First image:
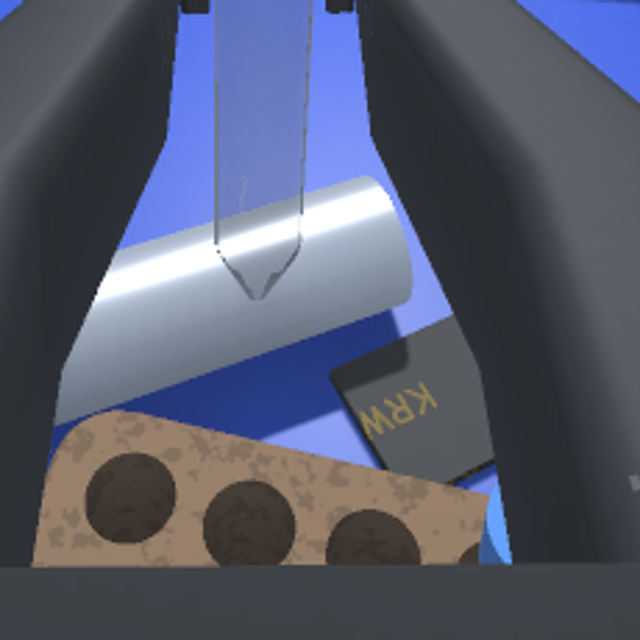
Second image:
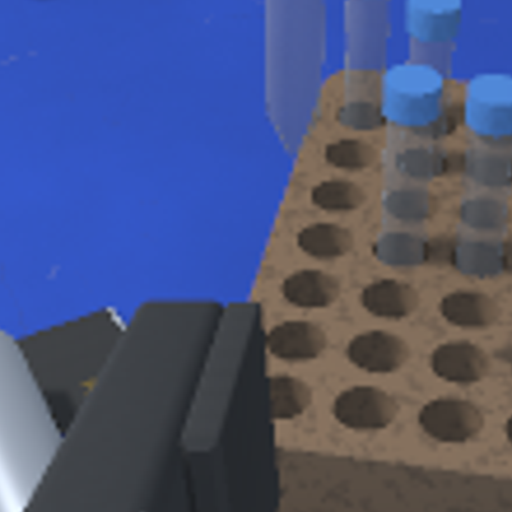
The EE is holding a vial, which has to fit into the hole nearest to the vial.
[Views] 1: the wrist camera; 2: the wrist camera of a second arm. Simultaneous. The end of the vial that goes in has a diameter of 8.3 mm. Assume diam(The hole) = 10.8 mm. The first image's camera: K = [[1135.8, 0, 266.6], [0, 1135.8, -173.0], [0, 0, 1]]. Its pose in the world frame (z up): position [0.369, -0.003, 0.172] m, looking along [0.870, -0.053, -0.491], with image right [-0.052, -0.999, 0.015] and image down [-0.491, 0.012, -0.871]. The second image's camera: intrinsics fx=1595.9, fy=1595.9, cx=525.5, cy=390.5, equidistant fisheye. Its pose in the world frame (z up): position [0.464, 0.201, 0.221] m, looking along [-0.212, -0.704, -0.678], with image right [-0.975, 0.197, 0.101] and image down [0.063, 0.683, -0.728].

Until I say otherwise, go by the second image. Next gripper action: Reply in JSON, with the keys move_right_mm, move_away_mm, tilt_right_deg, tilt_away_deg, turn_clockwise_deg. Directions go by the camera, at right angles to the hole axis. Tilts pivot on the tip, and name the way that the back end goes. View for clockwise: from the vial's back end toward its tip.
{"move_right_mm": 0.8, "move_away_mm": -0.4, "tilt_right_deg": 0, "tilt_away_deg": 0, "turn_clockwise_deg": 0}
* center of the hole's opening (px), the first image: (249, 526)
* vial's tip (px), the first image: (256, 292)
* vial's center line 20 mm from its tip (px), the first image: (260, 143)
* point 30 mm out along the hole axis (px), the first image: (251, 360)
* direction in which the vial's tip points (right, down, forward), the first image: [-0.02, 0.87, 0.49]
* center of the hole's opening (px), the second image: (296, 340)
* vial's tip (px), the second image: (293, 152)
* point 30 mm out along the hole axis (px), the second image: (297, 202)
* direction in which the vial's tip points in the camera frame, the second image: [-0.10, 0.73, 0.67]
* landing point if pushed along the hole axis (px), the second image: (291, 339)
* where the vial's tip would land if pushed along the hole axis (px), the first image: (252, 519)
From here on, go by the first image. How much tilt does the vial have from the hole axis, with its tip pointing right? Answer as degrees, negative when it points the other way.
0
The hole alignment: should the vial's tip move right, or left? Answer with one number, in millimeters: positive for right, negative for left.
0
